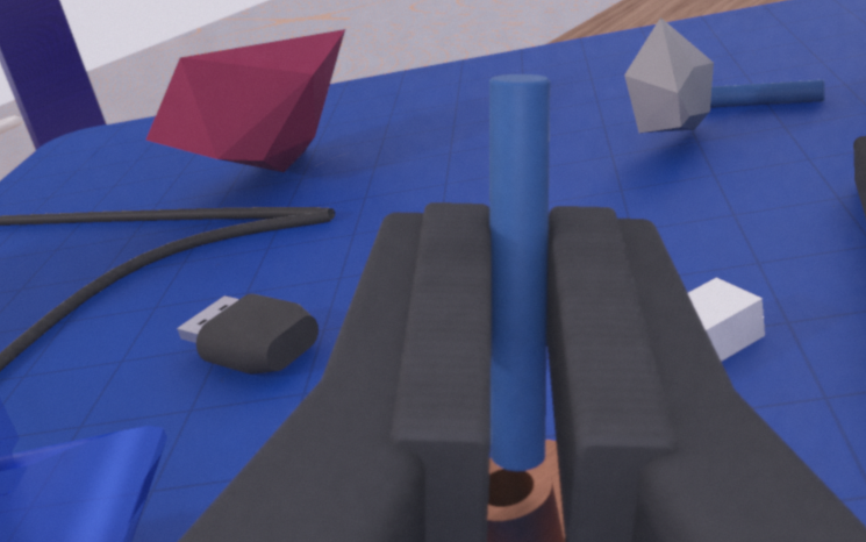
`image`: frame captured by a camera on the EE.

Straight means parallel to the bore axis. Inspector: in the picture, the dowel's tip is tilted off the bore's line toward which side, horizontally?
Left
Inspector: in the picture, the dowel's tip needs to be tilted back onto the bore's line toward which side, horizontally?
Right
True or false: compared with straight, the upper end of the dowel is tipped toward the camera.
False
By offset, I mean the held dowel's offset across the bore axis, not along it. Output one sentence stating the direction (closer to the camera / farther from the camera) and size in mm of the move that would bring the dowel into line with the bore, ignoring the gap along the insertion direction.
Move it 1.6 mm farther from the camera.
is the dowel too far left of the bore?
no
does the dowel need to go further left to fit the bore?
yes
